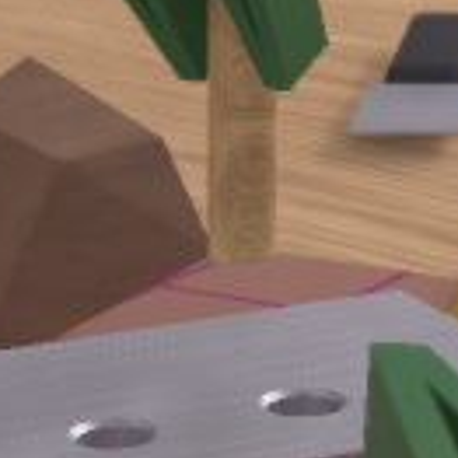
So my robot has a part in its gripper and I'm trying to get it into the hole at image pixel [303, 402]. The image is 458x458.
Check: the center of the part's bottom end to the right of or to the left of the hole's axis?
left
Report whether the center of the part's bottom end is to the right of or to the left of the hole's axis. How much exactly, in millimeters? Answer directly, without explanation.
left, 7.4 mm
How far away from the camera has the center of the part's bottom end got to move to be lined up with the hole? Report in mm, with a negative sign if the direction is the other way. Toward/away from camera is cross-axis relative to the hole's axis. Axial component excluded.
-18.9
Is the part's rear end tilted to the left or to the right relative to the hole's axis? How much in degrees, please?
right, 1°
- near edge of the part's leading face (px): (241, 263)
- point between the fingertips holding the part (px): (253, 62)
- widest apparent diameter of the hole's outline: 76 px
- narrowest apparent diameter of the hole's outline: 25 px
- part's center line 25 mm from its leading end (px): (242, 57)
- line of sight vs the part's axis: 78°
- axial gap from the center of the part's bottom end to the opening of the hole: 12.9 mm
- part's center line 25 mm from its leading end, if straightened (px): (237, 59)
